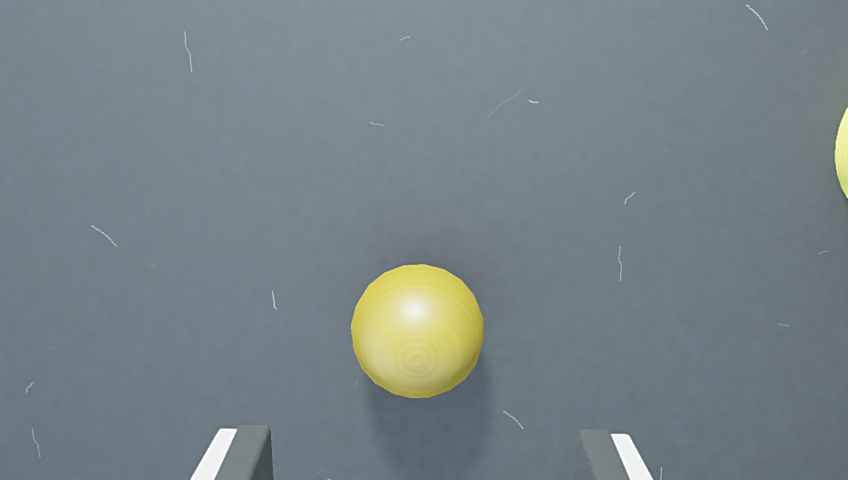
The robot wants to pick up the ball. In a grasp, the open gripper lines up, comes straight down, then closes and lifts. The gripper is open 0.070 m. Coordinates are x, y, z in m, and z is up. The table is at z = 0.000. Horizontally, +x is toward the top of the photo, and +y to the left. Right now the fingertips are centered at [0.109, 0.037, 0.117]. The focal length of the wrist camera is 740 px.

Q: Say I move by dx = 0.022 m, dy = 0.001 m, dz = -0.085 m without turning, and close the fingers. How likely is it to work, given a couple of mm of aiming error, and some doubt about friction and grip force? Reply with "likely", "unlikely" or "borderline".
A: unlikely

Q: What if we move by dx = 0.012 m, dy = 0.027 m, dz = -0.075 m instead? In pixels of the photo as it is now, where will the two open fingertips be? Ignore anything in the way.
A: [235, 296] and [450, 299]
